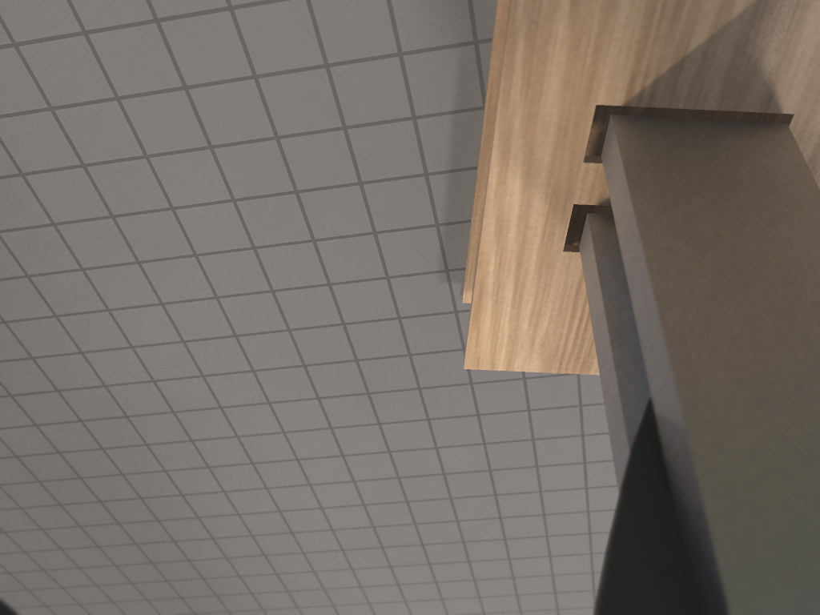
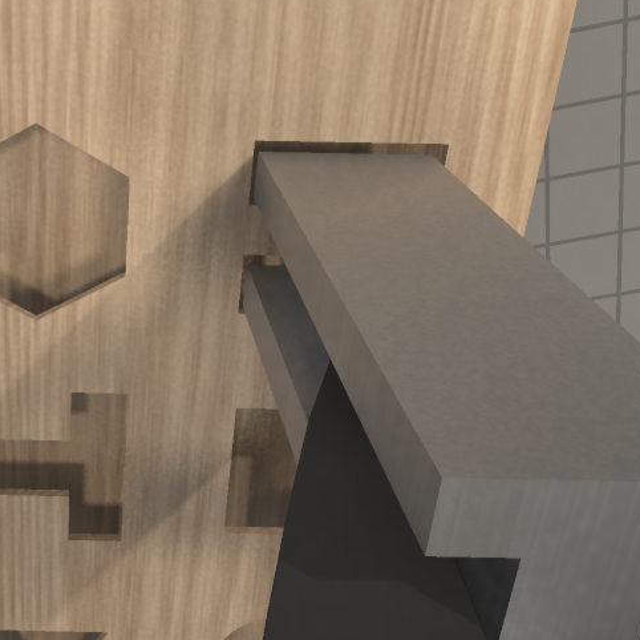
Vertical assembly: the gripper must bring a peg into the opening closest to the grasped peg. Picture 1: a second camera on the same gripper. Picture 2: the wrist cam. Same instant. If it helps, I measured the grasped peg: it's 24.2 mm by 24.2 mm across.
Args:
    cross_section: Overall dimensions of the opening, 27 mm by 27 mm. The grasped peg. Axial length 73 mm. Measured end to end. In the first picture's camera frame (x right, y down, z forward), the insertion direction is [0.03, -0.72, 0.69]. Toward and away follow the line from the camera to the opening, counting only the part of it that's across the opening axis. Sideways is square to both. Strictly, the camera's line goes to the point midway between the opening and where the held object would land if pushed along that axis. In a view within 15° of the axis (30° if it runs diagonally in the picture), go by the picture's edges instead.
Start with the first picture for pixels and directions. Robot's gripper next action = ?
It's lined up and straight, so push it straight in.
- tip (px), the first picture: (676, 189)
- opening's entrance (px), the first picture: (669, 188)
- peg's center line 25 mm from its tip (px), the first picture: (713, 312)
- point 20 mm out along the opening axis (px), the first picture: (697, 283)
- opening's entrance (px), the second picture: (339, 232)
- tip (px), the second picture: (333, 233)
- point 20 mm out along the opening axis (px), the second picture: (378, 292)
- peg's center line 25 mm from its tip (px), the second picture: (384, 313)
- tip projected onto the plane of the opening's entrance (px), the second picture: (333, 232)
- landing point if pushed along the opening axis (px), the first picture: (675, 188)
